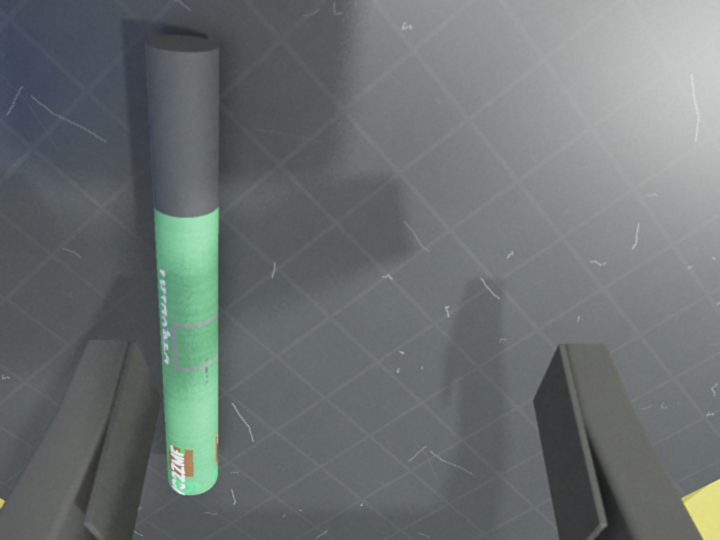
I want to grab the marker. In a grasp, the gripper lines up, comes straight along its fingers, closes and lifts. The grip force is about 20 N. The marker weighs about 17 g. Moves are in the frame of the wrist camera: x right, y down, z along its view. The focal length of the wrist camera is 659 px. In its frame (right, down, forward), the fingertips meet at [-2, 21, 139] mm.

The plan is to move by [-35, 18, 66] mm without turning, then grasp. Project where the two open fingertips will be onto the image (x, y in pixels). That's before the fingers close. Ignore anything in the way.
[105, 395] and [373, 396]

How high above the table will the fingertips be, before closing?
6 mm

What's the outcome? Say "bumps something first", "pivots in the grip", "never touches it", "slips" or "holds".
holds

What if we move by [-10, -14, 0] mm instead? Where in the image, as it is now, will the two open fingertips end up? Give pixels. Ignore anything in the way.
[100, 303] and [495, 306]

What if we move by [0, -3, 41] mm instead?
[198, 336] and [502, 338]

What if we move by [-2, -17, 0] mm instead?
[138, 290] and [533, 293]

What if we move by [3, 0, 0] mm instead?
[163, 370] and [558, 373]

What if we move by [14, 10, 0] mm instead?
[215, 418] and [609, 419]

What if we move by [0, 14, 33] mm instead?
[190, 404] and [509, 405]

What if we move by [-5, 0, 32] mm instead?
[170, 351] and [491, 353]
